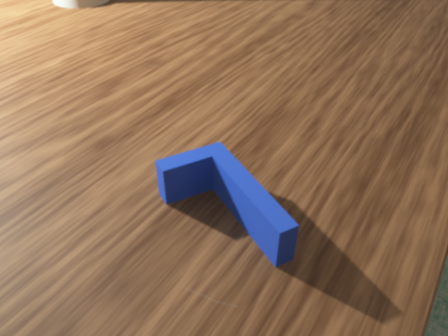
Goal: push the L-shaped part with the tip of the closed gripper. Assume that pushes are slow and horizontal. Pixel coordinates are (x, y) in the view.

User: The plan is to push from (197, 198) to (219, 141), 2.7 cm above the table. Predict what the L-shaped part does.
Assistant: It slides, and turns clockwise by about 30° (seen from above).

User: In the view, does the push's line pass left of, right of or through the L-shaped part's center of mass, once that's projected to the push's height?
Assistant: Left of it

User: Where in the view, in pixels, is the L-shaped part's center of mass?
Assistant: (228, 192)

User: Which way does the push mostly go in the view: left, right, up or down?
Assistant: up
